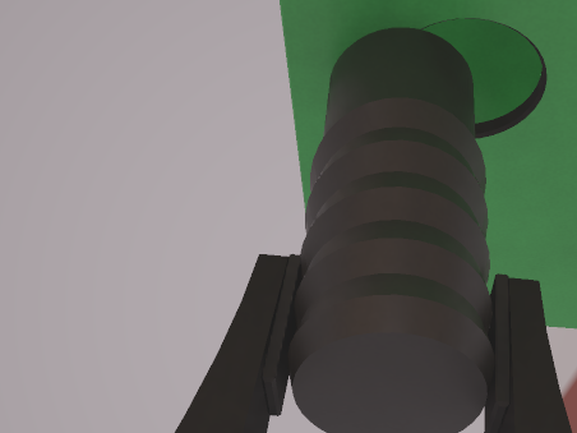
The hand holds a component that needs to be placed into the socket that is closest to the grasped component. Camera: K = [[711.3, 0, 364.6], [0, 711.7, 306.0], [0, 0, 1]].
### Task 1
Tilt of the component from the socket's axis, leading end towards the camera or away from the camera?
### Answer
Away
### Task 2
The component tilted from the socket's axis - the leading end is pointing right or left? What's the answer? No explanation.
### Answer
Left
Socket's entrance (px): (463, 84)
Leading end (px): (401, 85)
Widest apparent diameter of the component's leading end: 135 px
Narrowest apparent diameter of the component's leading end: 107 px
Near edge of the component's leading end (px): (401, 27)
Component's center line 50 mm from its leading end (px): (392, 313)
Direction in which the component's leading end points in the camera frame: [0.05, -0.85, 0.53]
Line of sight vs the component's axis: 40.9°
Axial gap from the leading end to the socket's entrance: 1 mm
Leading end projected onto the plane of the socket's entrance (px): (401, 81)
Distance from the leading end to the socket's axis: 12 mm
